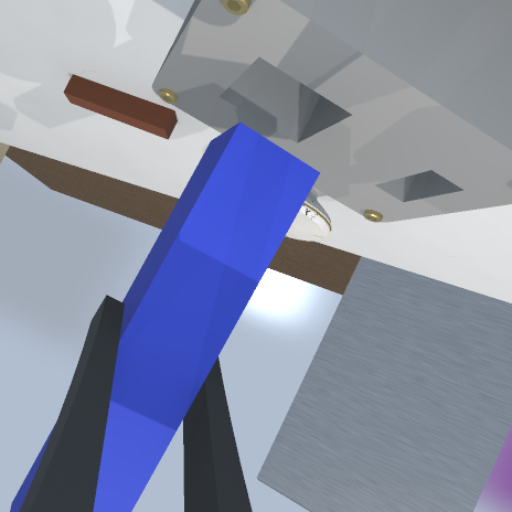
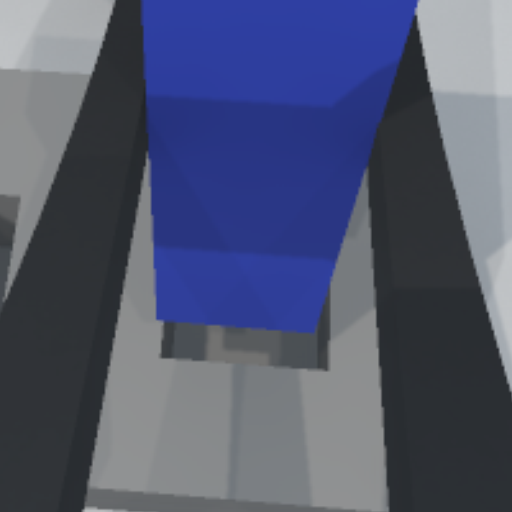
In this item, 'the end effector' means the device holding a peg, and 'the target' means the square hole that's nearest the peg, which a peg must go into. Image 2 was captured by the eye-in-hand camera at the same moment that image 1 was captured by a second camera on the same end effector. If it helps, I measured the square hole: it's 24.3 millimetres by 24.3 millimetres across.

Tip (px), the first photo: (261, 155)
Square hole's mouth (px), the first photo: (280, 105)
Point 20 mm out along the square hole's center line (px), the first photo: (244, 179)
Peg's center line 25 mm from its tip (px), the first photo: (210, 247)
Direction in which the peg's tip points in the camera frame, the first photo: [0.48, -0.88, -0.02]
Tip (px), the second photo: (240, 250)
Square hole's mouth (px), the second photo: (249, 279)
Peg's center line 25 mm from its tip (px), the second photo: (248, 177)
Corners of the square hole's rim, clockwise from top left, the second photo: (175, 194), (332, 205), (328, 370), (160, 357)
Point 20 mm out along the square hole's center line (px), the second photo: (251, 240)
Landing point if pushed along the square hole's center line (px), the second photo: (239, 274)
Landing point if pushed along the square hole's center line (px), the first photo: (284, 109)
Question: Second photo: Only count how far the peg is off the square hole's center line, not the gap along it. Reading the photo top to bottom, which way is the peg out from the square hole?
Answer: Toward the top
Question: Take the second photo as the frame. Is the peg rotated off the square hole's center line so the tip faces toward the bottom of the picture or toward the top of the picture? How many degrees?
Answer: 4 degrees down
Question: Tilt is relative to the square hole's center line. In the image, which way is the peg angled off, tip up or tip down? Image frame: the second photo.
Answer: Tip down
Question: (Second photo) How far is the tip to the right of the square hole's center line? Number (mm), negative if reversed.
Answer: -1
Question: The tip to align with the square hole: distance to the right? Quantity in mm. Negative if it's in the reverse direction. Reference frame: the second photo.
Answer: 1
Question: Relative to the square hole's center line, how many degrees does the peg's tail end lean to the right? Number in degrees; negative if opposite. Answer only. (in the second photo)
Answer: 2
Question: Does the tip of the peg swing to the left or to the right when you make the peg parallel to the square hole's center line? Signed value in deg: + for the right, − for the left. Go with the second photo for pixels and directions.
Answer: 2
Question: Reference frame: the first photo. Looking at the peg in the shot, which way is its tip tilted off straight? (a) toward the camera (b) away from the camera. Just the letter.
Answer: a
